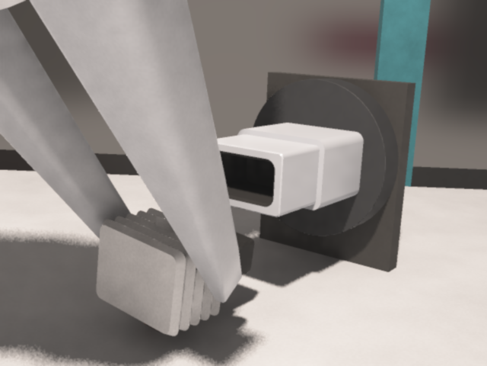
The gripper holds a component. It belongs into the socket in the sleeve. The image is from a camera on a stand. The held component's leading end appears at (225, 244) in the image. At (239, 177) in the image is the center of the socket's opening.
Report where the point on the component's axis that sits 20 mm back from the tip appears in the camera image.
(186, 258)

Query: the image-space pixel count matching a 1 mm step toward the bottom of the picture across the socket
3.0

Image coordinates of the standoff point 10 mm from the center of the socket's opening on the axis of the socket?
(220, 182)

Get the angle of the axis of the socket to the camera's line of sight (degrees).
38

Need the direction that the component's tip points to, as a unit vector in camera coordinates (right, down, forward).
[0.60, -0.16, 0.78]

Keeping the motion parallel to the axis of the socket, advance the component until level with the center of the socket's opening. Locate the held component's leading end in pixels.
(230, 242)

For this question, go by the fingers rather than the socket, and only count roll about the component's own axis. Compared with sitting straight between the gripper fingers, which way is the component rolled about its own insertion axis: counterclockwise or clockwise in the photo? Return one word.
clockwise

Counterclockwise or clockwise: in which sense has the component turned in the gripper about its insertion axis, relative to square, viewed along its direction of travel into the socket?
Clockwise

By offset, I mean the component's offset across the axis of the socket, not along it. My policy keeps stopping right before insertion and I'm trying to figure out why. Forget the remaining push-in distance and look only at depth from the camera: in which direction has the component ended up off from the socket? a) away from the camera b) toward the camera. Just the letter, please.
a

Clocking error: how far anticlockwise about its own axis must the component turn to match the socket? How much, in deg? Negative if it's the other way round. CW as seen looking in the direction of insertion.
+6

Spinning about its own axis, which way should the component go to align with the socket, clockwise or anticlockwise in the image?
It should go anticlockwise.

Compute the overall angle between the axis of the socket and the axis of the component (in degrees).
0
